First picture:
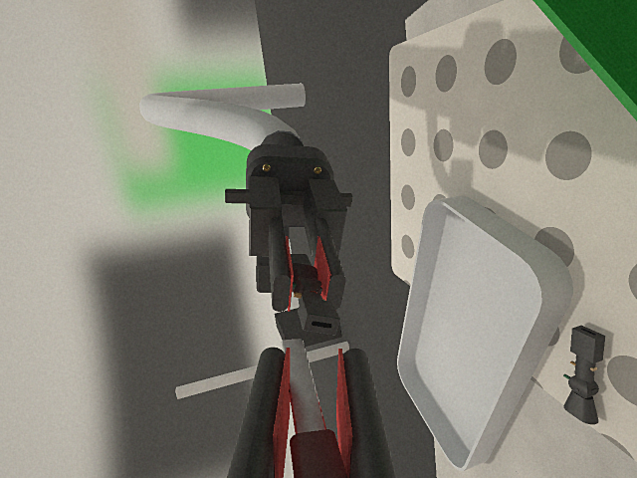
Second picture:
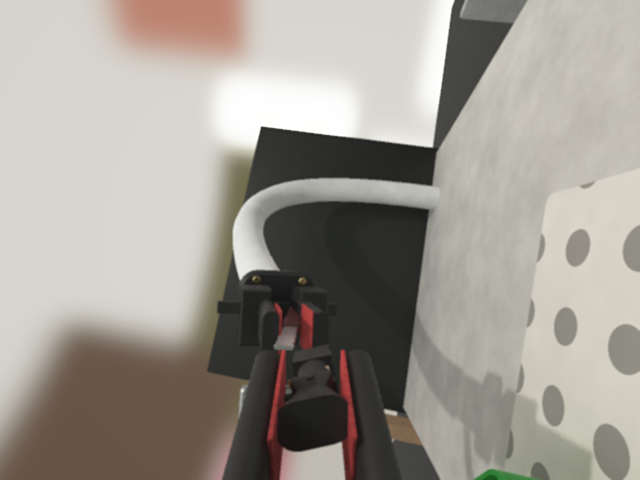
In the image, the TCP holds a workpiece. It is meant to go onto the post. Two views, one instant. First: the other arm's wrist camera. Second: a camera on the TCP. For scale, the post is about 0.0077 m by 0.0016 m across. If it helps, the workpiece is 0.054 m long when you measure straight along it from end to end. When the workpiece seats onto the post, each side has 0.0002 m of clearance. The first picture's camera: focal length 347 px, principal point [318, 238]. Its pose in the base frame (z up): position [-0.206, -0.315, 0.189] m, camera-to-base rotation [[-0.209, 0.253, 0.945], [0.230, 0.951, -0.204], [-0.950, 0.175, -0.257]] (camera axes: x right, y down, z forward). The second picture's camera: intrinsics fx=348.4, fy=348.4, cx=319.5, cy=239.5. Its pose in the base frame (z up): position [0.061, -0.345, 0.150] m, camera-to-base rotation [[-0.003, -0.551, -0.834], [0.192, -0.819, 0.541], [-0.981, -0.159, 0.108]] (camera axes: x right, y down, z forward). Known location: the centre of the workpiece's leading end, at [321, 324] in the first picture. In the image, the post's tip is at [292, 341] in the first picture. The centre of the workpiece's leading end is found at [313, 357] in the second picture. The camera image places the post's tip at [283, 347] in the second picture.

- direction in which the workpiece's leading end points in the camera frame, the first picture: [0.18, 0.26, -0.95]
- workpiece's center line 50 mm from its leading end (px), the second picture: [313, 414]
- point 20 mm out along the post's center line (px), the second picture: [278, 361]
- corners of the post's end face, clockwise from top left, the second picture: [274, 345], [293, 346], [292, 350], [273, 349]
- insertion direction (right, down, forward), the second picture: [-0.02, 0.07, 1.00]
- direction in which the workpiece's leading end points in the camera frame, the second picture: [-0.02, 0.07, 1.00]
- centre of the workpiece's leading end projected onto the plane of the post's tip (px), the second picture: [313, 352]
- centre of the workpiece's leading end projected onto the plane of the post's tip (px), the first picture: [326, 335]

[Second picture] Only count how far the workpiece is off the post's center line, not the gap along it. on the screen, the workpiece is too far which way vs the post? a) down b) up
a

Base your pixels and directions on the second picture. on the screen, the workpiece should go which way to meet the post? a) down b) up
b

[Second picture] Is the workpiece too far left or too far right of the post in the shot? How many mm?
Right, 12.1 mm

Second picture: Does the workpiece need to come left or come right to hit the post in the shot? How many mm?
Left, 12.1 mm

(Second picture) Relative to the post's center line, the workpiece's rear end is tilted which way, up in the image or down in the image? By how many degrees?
0°

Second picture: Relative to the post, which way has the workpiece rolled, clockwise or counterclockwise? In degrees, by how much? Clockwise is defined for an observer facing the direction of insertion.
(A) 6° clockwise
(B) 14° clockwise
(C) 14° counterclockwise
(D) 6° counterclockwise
C

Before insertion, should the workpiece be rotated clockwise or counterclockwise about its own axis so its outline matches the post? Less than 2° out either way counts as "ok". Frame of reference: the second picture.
clockwise

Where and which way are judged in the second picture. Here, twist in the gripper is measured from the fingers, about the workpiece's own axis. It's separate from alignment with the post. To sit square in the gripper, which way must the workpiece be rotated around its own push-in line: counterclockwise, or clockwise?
It must be rotated clockwise, by 12 degrees.

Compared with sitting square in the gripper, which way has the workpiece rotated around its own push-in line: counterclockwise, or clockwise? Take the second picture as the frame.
It has rotated counterclockwise, by 12 degrees.
